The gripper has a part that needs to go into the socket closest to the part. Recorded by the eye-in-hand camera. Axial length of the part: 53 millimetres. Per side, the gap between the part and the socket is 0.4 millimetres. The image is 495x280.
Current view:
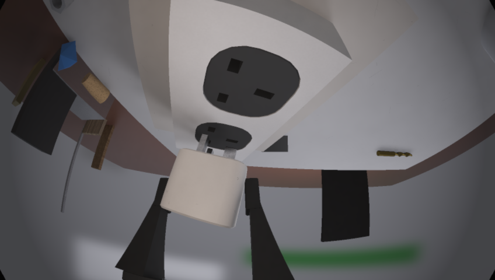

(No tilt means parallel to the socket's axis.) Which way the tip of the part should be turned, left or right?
It should be turned to the left.
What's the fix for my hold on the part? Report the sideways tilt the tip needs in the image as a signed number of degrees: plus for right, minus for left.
-8°
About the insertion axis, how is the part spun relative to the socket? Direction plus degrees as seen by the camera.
CCW 17°
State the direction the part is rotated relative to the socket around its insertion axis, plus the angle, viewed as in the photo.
counterclockwise, 17°
